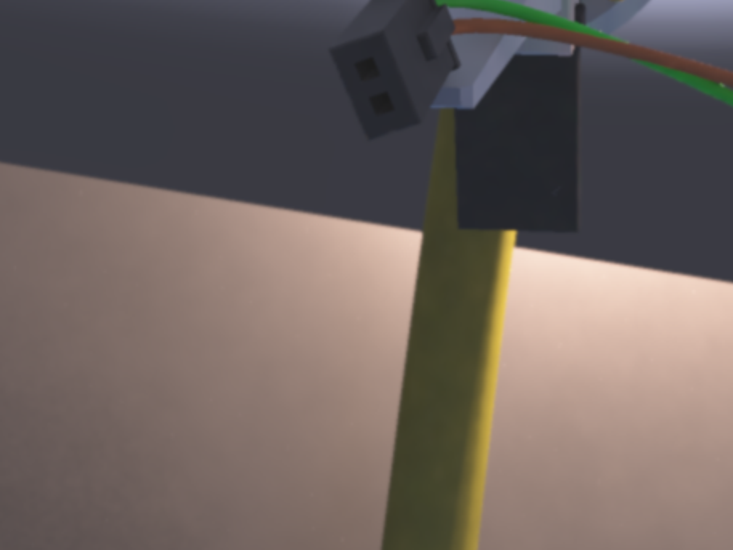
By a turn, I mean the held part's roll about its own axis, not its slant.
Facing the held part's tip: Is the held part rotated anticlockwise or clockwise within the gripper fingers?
anticlockwise

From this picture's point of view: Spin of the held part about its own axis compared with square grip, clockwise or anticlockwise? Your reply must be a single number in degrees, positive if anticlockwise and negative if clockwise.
20
